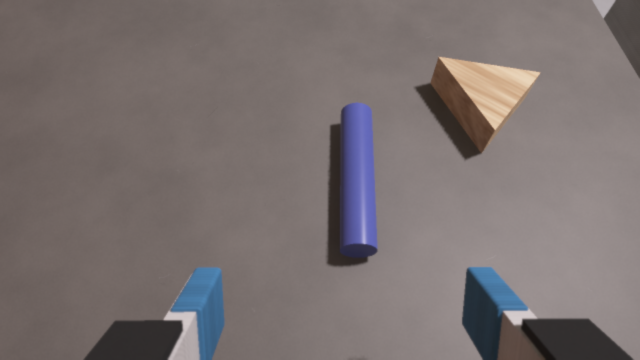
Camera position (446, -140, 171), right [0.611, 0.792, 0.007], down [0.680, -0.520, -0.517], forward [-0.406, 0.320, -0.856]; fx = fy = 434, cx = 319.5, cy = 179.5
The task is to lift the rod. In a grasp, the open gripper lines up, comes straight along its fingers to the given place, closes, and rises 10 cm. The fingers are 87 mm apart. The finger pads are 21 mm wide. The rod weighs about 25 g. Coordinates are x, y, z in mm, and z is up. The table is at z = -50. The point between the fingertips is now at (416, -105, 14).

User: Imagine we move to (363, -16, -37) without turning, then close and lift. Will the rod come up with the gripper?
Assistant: Yes.
